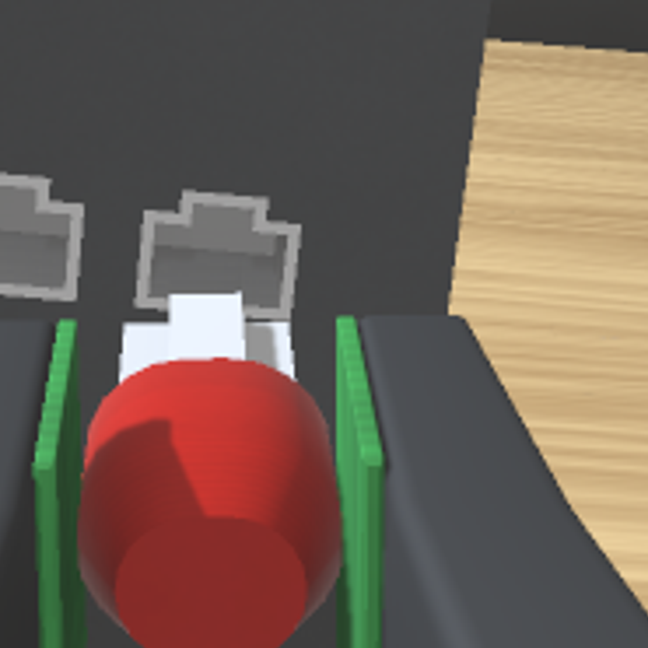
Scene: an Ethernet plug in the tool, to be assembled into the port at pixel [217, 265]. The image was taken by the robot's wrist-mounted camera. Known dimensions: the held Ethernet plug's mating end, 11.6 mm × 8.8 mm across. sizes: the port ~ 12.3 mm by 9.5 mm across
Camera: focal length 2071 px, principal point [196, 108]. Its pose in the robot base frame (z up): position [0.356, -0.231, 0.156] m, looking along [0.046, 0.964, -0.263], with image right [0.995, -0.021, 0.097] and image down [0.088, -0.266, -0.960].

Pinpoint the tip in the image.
[206, 365]
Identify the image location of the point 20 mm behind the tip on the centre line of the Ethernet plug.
[208, 484]
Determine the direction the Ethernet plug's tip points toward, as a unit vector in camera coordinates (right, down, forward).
[0.00, -0.25, 0.97]
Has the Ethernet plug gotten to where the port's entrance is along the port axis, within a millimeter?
No
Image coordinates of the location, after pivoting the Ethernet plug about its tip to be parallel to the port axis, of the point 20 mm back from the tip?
[208, 488]
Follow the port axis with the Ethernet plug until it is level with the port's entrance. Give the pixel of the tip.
[204, 184]
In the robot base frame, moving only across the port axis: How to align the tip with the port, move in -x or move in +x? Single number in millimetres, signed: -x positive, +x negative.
-2.0
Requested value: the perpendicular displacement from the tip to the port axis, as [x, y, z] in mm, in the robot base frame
[2.0, 0.0, -7.8]
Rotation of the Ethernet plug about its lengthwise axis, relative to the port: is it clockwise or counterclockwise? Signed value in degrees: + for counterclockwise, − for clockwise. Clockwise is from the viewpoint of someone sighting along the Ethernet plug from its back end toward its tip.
6
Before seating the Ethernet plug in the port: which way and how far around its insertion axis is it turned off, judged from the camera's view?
counterclockwise 6°
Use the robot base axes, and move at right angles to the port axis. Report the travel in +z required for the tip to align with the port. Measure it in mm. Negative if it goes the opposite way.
-7.8
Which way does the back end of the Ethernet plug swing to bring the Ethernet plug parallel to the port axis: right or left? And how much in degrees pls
0°
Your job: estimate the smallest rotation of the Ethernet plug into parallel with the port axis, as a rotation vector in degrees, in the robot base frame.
[1, 0, 0]
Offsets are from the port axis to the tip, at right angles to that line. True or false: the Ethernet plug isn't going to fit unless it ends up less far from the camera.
False
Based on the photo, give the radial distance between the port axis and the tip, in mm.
8.0 mm
